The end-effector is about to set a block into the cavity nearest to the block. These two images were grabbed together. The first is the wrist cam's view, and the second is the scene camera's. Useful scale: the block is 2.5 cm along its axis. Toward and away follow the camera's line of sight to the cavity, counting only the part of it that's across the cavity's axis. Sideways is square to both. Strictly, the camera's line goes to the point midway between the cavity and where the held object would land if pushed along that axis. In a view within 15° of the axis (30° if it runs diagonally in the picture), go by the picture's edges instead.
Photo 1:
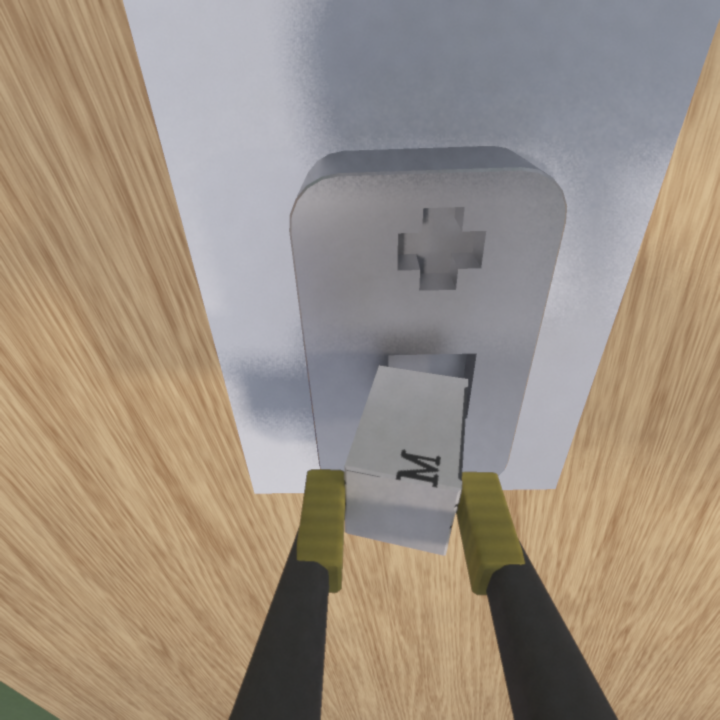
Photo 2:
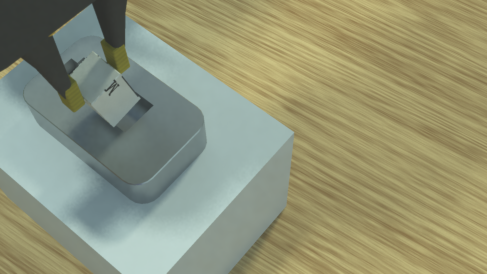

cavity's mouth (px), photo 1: (429, 388)
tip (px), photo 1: (418, 404)
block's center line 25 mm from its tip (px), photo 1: (397, 512)
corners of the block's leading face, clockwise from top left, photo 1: (379, 364), (468, 377), (455, 441), (376, 427)
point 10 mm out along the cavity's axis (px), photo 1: (436, 421)
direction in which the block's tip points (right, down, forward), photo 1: [0.23, -0.56, 0.79]
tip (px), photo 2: (114, 101)
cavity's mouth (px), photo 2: (125, 107)
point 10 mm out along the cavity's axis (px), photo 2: (121, 95)
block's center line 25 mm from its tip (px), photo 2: (92, 77)
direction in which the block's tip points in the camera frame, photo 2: [0.16, 0.32, 0.93]
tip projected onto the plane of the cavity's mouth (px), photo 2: (117, 110)
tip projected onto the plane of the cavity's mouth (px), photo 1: (415, 382)

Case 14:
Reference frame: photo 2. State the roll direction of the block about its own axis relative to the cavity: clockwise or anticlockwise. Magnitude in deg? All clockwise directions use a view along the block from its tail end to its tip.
clockwise, 3°

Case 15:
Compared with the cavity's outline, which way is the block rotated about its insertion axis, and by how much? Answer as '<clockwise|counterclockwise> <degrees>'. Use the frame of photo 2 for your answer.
clockwise 3

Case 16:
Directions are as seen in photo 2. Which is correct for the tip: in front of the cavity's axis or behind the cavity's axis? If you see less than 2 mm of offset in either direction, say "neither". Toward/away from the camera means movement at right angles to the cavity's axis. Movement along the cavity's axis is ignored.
neither

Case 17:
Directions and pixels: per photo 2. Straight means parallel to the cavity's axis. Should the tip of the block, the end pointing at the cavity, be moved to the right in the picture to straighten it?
No

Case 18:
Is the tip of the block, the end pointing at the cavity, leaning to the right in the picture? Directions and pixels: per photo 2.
Yes

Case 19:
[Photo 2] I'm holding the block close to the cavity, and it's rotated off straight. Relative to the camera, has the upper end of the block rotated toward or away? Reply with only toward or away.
toward

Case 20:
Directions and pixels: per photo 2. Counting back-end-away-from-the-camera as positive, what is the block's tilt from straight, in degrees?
-6 degrees

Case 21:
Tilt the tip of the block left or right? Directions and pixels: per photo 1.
Left

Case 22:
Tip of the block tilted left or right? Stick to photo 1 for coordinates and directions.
Right

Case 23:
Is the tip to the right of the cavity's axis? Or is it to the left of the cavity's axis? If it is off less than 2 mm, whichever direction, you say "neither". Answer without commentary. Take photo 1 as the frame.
left
